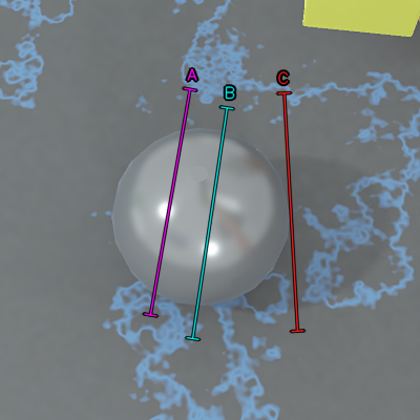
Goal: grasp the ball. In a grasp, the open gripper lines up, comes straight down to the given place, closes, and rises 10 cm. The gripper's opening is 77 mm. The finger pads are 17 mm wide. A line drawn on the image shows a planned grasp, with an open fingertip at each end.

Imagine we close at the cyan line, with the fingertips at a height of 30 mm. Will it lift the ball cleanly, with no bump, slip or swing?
Yes
